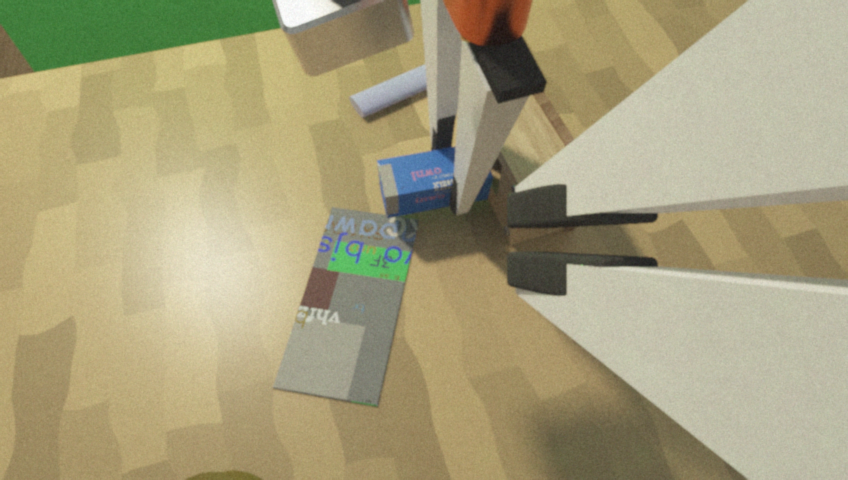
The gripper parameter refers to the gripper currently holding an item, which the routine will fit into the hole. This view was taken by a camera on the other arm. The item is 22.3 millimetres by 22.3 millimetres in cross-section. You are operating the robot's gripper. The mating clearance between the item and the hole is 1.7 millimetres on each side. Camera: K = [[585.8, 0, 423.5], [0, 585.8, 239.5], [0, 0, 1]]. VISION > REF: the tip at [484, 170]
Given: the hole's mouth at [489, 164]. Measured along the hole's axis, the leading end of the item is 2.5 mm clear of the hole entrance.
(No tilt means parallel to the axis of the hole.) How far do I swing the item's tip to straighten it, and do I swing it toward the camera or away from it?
4°, away from the camera

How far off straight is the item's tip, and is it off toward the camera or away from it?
4°, toward the camera

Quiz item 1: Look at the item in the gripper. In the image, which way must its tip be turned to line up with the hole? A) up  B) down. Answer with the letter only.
A

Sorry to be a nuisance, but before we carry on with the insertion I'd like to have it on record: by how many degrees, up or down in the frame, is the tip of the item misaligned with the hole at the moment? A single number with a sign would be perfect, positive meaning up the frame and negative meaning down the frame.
-5°

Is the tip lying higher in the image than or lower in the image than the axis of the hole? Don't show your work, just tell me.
lower

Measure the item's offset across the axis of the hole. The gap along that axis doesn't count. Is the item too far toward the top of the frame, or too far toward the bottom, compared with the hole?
Too far toward the bottom

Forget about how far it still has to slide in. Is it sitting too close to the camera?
No

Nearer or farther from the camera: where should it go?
nearer

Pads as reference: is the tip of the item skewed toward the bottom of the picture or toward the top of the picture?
down

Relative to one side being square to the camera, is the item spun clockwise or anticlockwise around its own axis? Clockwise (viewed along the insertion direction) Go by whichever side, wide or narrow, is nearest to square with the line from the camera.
anticlockwise

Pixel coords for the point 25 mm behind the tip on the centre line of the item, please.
[439, 179]

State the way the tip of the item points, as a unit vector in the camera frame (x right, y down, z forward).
[0.97, -0.19, 0.12]

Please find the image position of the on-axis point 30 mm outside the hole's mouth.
[436, 178]

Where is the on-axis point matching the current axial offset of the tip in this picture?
[485, 165]

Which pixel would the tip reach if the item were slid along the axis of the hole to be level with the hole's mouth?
[489, 169]
